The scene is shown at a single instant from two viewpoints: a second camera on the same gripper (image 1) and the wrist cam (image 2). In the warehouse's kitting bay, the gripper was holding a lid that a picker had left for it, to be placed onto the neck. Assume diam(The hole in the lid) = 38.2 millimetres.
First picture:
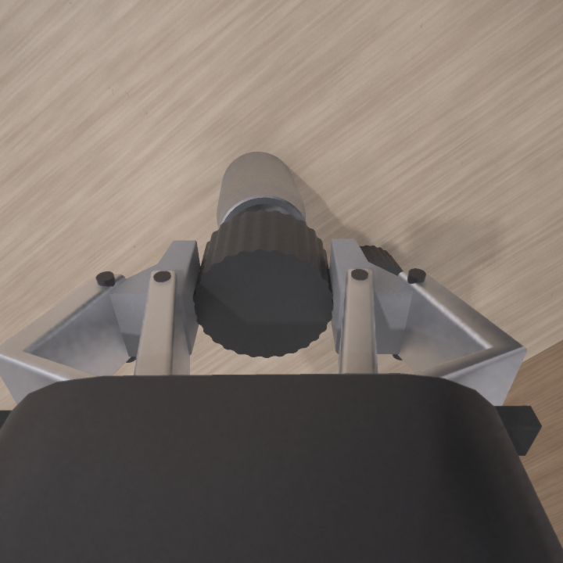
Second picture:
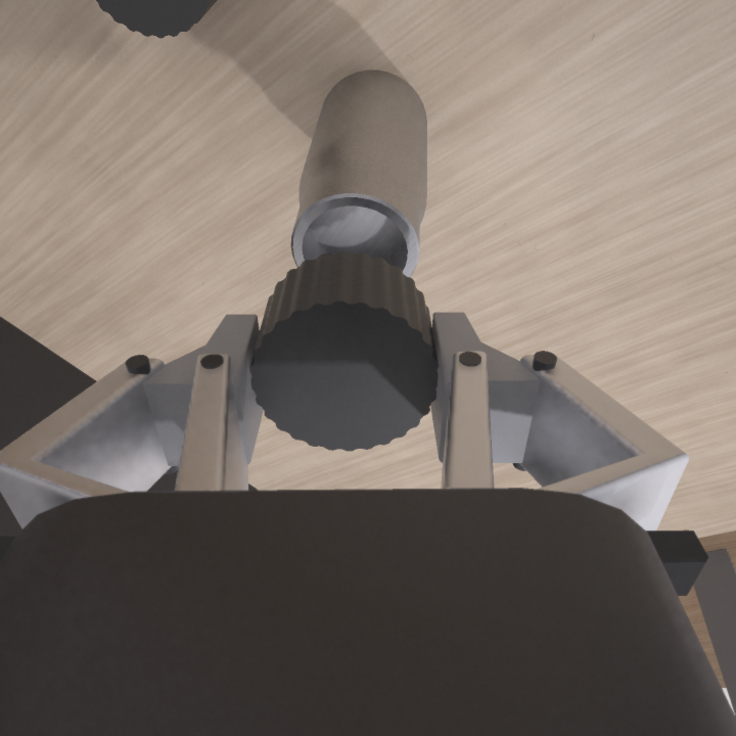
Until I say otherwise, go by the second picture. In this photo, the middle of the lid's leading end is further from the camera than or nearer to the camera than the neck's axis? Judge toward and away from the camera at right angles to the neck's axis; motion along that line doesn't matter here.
Further

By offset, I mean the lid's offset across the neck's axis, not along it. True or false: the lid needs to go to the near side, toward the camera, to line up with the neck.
True

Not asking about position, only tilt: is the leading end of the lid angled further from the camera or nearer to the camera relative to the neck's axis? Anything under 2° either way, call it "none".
Further

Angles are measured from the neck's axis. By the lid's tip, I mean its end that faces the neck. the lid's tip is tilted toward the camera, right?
no

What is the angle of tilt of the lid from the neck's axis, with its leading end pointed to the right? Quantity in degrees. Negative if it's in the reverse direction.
-3

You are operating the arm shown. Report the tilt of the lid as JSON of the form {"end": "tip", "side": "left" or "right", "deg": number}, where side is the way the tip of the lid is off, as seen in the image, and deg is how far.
{"end": "tip", "side": "left", "deg": 3}
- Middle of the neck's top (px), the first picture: [264, 240]
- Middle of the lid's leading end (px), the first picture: [265, 265]
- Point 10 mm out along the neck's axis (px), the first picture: [265, 250]
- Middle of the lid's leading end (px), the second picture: [347, 327]
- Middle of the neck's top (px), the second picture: [354, 253]
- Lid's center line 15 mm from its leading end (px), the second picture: [346, 362]
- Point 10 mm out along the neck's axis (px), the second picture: [351, 274]
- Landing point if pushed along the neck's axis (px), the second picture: [357, 259]
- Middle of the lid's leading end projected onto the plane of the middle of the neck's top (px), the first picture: [262, 235]

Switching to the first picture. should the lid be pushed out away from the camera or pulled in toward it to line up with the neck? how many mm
pushed out away from the camera, 2.3 mm
